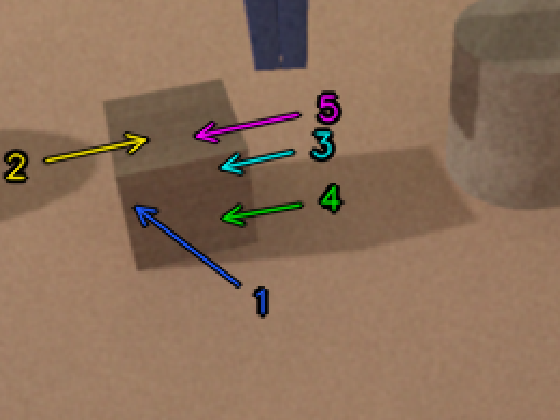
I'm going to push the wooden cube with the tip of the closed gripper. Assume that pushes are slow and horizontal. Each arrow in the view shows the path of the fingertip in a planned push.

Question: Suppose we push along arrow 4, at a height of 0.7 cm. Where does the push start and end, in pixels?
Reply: From [300, 205] to [224, 218]

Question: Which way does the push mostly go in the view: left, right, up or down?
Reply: left

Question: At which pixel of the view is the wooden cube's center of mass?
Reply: [180, 172]

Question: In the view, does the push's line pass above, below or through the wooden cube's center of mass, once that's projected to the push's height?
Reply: Below it

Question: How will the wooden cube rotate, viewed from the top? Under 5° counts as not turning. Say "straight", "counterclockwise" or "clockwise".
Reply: clockwise
